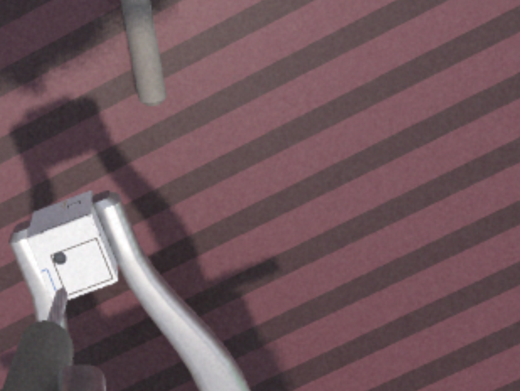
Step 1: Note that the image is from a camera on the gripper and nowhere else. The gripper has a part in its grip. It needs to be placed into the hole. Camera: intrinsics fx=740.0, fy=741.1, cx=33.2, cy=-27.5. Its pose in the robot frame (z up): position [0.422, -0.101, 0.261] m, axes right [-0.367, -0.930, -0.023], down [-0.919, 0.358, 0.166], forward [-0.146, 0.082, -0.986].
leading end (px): (63,287)
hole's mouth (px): (59,258)
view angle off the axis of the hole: 22°
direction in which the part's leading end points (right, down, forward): [0.16, -0.01, 0.99]
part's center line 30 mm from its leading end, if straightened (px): (56,358)
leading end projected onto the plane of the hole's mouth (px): (68,239)
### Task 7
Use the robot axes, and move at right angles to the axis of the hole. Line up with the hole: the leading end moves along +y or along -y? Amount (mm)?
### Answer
+y, 4.0 mm
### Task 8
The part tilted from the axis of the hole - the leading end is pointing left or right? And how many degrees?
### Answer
right, 5°
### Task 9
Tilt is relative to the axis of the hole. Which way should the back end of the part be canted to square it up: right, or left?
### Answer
It should be canted right.
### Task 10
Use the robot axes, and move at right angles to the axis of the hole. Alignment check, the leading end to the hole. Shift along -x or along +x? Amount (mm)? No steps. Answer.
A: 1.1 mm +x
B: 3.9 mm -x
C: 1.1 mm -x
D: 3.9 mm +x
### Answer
B
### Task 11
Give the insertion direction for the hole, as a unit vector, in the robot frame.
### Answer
[-0.17, 0.00, -0.99]
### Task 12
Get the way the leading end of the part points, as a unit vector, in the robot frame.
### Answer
[-0.19, -0.08, -0.98]
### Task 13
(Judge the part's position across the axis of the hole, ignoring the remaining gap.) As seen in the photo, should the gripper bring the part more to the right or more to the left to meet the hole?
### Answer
It should bring it more to the left.
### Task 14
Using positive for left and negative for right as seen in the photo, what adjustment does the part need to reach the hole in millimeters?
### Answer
+1.7 mm
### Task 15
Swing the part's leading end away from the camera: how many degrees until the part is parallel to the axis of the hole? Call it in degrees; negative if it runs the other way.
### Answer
+1
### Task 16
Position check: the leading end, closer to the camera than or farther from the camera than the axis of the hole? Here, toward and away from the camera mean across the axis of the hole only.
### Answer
closer
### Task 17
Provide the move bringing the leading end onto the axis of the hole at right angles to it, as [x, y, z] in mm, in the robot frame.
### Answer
[-3.9, 4.0, 0.7]
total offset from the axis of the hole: 5.6 mm
